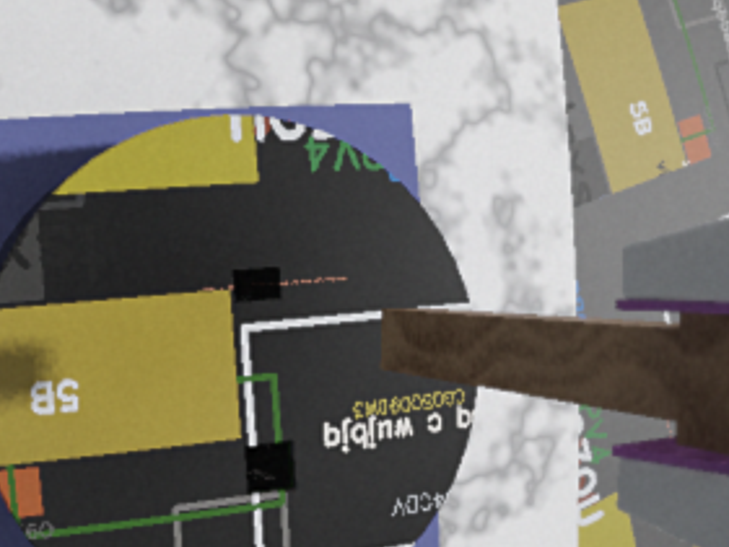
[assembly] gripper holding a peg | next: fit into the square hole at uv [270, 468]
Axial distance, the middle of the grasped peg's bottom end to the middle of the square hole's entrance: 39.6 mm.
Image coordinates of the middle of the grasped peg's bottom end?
[406, 338]

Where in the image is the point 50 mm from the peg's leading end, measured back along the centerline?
[660, 367]

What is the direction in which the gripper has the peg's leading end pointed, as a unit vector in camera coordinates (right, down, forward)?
[-0.27, -0.03, 0.96]

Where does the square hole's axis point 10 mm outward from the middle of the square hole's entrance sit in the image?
[290, 478]

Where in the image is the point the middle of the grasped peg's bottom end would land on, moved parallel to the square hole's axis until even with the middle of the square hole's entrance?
[301, 327]

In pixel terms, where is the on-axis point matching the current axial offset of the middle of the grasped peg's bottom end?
[366, 516]

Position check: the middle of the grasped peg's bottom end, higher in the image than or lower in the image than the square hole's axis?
Higher

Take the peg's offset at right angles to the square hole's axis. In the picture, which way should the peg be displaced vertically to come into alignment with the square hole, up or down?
Down

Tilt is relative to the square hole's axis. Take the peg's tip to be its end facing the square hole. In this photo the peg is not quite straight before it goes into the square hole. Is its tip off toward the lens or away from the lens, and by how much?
Toward the lens, 2°

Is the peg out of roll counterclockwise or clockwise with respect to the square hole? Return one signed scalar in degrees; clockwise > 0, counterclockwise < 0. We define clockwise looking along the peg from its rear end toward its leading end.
4

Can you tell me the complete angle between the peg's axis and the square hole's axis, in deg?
2°
